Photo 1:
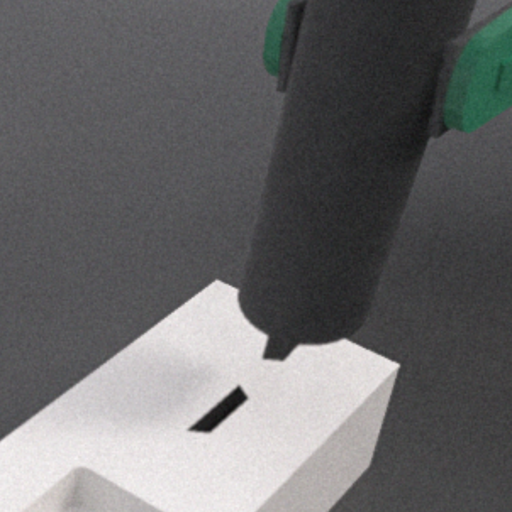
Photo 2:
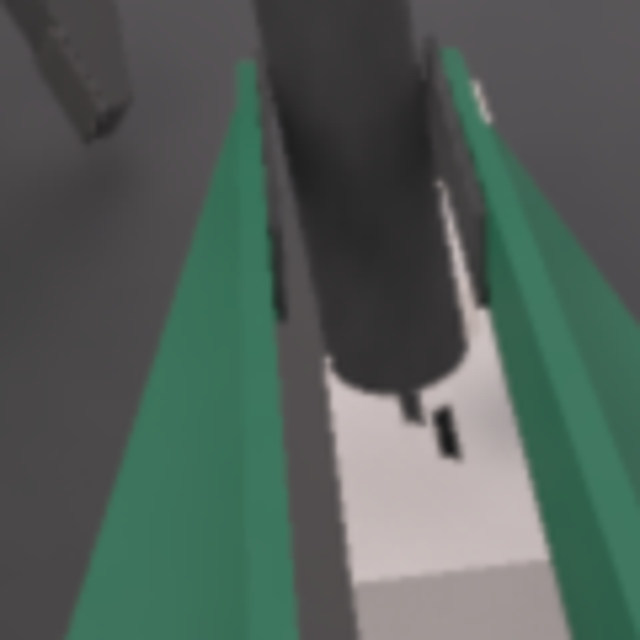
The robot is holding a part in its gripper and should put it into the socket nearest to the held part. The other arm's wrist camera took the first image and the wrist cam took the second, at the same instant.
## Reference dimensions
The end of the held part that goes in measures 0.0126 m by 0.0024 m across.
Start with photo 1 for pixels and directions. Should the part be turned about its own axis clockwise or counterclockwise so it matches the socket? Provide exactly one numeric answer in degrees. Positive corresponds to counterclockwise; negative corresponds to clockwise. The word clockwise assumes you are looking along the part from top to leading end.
-4

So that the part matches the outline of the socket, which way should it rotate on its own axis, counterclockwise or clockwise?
Clockwise

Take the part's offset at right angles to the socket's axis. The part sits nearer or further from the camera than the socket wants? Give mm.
Further, 5 mm.

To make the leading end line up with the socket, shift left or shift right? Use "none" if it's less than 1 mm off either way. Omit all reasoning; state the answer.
Left

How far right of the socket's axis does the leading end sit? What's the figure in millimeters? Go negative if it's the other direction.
7

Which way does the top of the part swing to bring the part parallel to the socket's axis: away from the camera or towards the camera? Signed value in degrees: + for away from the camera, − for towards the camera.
3
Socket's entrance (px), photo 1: (221, 411)
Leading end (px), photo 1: (291, 340)
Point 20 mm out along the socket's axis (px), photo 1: (243, 288)
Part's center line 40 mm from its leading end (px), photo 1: (374, 56)
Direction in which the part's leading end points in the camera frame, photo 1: [-0.11, 0.72, 0.69]
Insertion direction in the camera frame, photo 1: [-0.07, 0.76, 0.65]
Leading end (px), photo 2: (407, 400)
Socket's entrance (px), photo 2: (446, 432)
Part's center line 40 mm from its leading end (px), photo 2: (347, 88)
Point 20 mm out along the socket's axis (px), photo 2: (431, 290)
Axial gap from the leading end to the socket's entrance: 10 mm
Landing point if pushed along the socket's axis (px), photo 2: (415, 472)
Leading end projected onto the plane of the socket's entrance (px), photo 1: (278, 399)

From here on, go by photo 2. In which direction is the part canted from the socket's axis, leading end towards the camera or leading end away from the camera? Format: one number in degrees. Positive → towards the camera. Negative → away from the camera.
1

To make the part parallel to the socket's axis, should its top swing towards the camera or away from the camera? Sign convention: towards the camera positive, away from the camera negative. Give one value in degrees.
1

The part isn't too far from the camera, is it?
No, it isn't.
